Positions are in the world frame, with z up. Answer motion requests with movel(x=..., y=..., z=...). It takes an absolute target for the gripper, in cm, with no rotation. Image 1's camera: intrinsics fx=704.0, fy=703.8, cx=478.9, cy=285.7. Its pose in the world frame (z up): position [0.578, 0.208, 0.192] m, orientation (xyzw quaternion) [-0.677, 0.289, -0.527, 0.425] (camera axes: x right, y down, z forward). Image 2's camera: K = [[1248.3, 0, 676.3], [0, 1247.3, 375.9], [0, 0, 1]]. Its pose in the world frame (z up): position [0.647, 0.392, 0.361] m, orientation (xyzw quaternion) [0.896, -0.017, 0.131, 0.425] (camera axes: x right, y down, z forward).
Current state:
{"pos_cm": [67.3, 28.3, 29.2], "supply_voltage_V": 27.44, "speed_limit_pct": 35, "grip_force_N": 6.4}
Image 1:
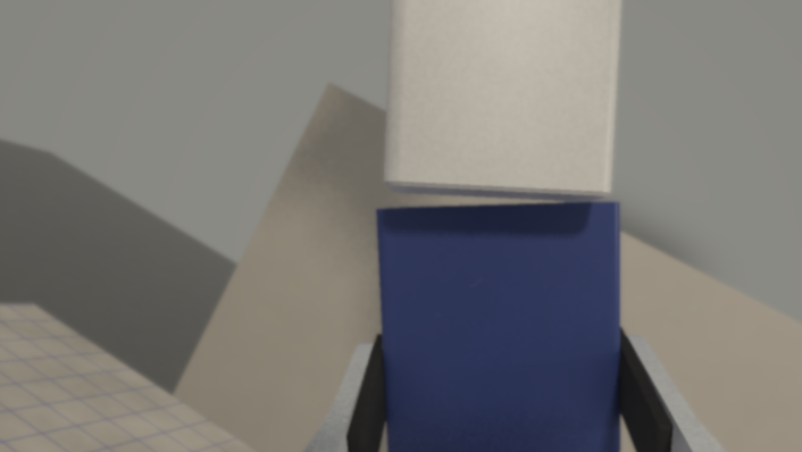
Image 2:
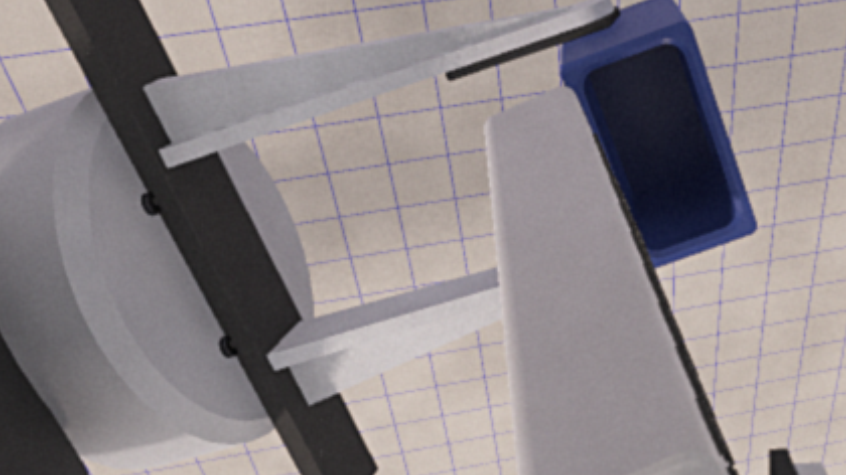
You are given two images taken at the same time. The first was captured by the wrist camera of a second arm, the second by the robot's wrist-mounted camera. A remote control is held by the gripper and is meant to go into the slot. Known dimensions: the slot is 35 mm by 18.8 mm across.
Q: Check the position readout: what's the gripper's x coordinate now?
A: 67.3 cm

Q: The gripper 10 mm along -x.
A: movel(x=66.3, y=28.3, z=29.2)

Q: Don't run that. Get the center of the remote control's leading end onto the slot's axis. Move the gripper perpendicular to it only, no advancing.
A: movel(x=69.1, y=28.9, z=29.3)
